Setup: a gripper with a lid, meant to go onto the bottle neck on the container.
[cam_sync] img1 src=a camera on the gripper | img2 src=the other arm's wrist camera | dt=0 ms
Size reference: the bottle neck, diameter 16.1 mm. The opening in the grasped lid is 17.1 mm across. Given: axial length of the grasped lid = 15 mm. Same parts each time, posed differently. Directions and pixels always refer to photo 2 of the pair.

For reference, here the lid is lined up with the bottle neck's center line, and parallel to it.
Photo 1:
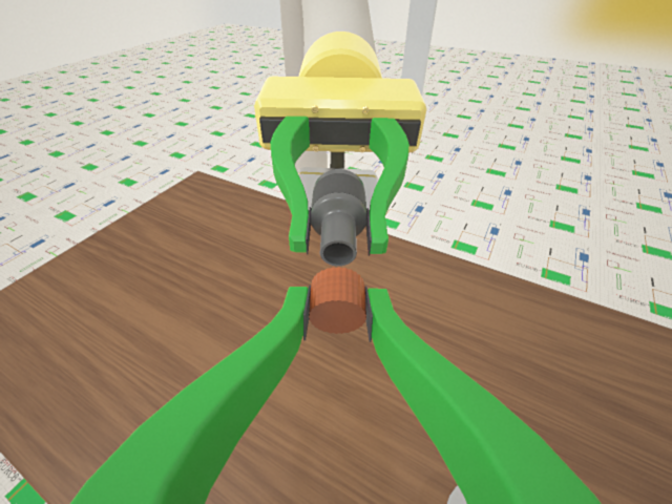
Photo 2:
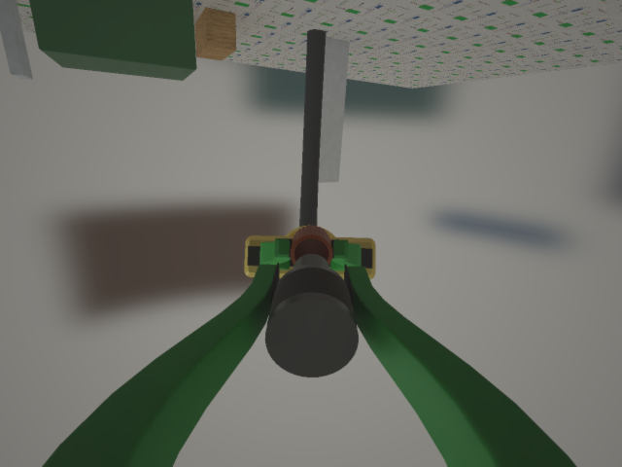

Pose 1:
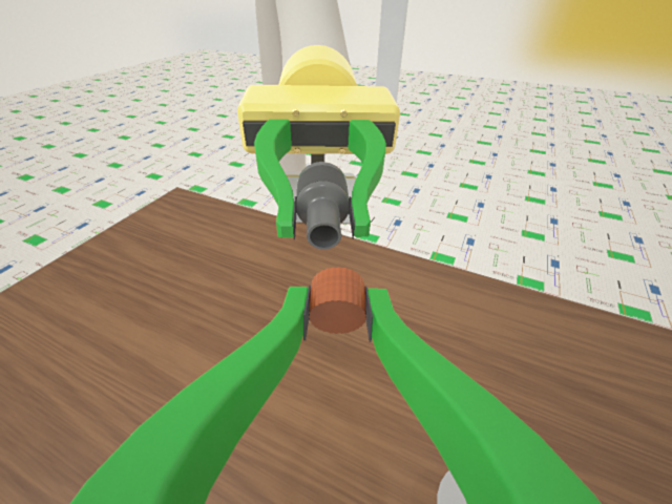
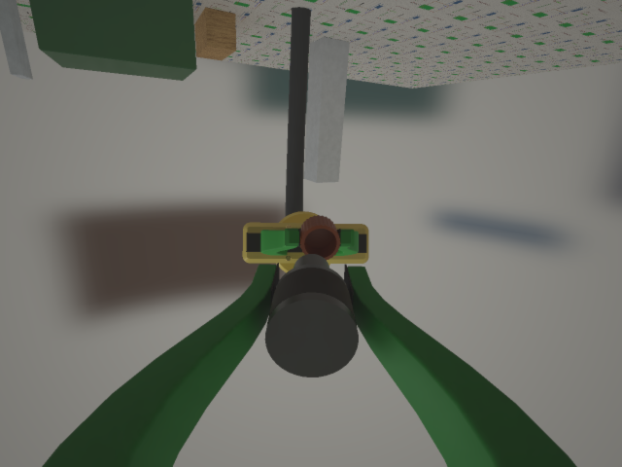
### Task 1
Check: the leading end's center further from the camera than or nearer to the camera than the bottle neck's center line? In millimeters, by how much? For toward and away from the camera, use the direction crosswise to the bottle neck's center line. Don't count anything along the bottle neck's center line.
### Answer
nearer, 1 mm
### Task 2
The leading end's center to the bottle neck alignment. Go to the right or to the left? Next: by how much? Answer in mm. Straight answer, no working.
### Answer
left, 5 mm
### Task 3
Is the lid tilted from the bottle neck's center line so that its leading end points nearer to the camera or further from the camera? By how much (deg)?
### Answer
further, 4 degrees

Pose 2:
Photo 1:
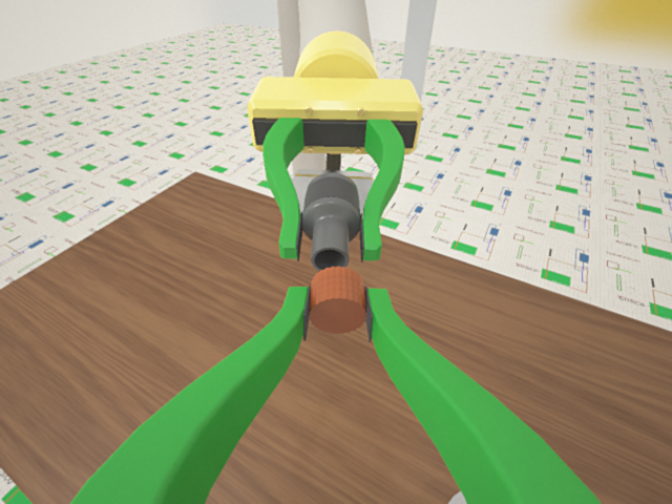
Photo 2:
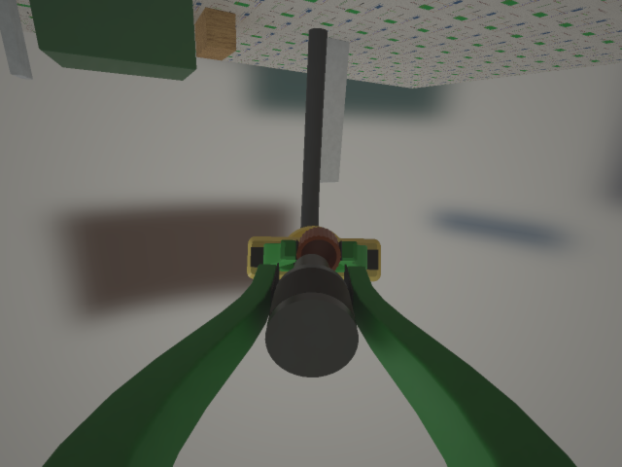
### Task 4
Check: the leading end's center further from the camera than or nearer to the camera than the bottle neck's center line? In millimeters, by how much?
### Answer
nearer, 1 mm
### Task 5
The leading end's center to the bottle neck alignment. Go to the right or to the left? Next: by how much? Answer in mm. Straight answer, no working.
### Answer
left, 3 mm
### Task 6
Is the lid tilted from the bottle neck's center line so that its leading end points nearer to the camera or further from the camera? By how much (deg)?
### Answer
nearer, 3 degrees
